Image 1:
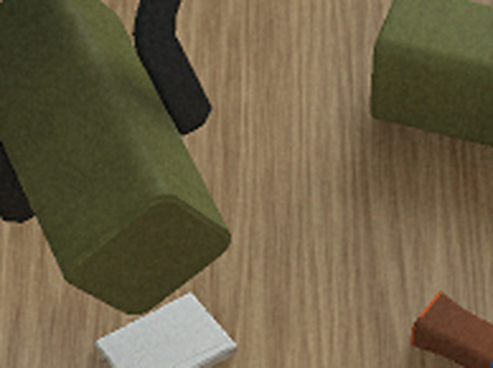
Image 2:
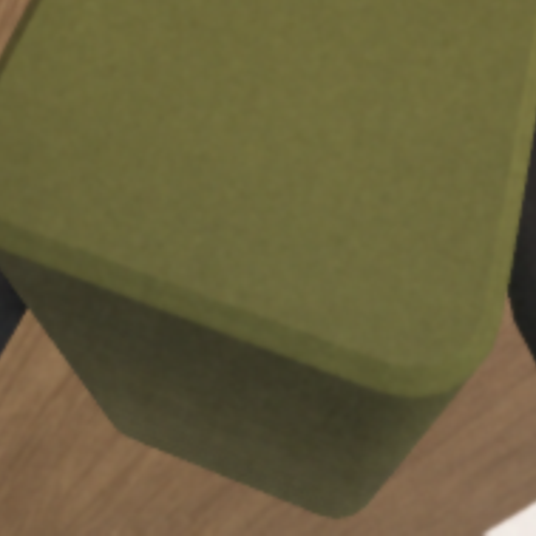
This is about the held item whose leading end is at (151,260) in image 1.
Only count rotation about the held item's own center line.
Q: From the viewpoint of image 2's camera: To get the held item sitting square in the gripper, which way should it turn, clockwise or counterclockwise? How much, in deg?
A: counterclockwise, 17°
